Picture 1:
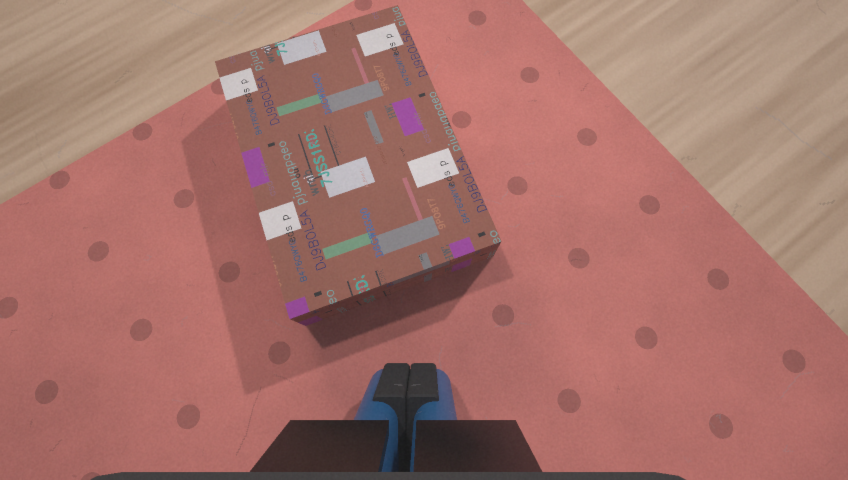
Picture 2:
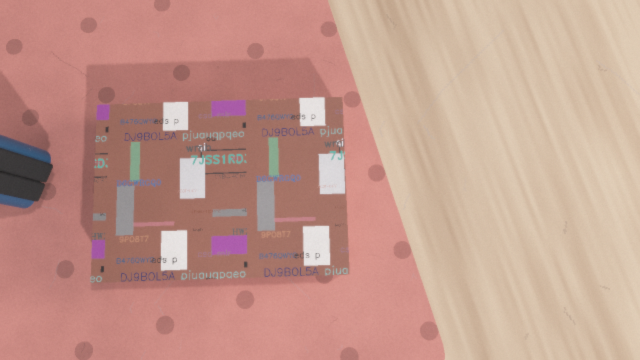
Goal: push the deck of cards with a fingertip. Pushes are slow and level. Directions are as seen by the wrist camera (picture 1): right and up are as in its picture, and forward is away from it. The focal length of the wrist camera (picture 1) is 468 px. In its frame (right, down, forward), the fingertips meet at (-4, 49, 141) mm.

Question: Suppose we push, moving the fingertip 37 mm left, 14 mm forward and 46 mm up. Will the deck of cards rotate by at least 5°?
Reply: Yes
